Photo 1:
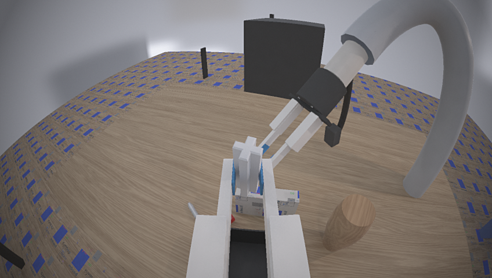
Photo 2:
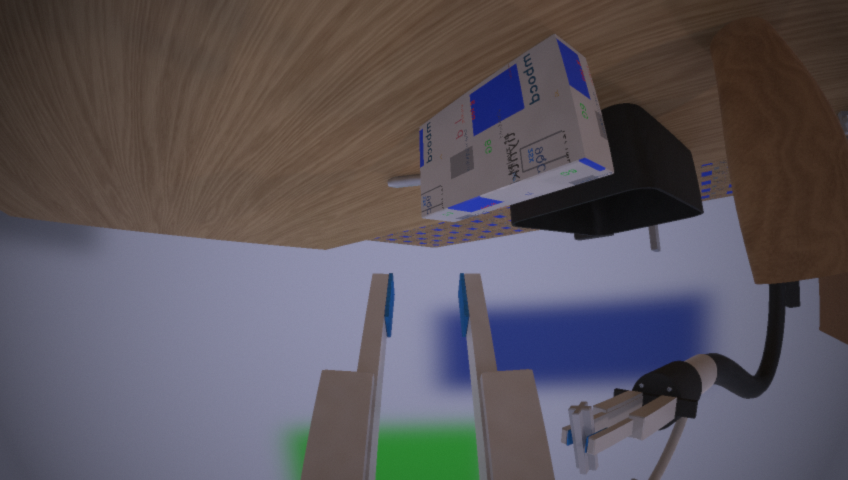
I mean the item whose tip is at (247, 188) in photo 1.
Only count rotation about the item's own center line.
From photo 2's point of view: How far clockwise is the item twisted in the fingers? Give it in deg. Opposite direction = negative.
-18
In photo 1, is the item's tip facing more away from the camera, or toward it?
Away
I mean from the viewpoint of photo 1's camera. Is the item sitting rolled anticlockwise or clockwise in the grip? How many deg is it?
18° clockwise
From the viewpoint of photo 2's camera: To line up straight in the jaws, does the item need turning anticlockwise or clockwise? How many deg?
18° clockwise
